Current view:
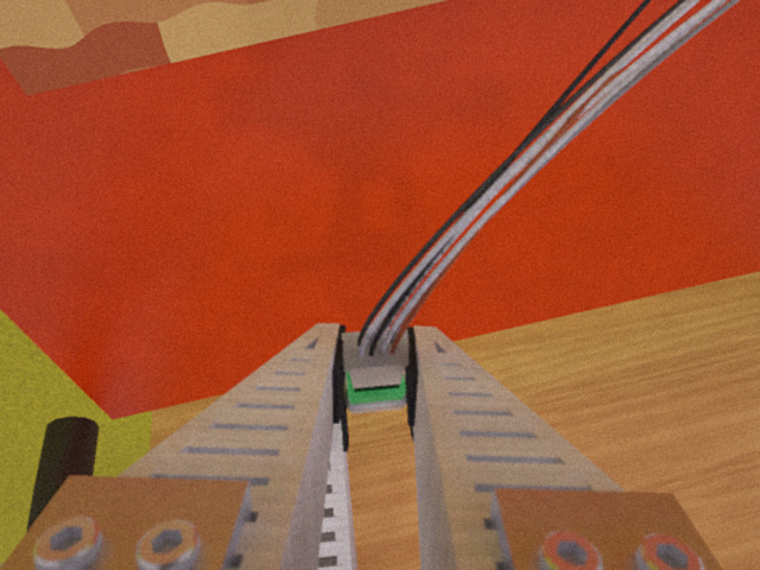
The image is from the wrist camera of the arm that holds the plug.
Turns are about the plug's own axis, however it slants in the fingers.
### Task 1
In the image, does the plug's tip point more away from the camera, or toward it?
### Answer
Away

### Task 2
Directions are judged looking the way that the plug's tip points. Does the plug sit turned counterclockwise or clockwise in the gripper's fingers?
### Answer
Counterclockwise
